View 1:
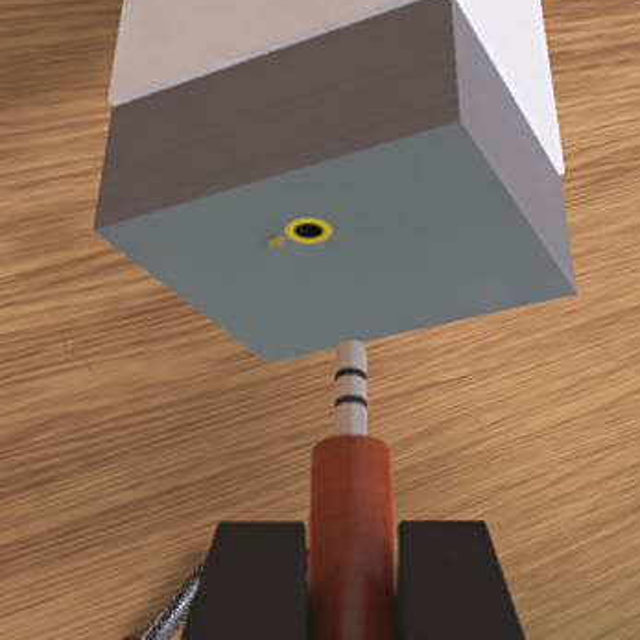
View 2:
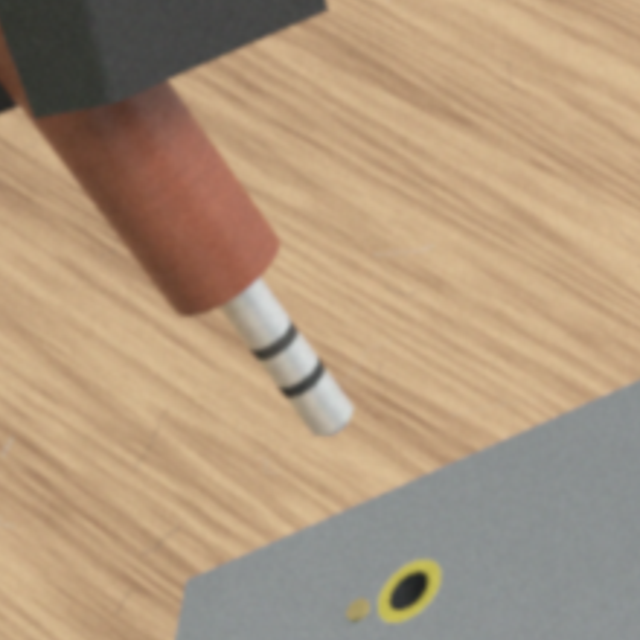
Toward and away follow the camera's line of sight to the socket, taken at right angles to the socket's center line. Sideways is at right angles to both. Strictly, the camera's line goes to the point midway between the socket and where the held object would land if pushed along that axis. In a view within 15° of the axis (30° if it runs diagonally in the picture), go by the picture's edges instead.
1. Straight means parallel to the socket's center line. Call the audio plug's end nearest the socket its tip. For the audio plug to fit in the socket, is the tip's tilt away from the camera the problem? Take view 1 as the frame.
Yes
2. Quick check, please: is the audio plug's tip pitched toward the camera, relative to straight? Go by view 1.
No
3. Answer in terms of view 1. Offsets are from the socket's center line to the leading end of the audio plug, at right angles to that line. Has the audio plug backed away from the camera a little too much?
No
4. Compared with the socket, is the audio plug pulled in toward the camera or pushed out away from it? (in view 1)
Pulled in
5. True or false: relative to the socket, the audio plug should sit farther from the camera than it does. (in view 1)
True
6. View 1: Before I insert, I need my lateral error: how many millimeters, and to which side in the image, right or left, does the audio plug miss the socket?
5 mm, right
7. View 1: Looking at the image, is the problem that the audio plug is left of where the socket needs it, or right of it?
It's right of it.
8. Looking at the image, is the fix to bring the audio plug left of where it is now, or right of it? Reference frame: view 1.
The fix is to bring it left.
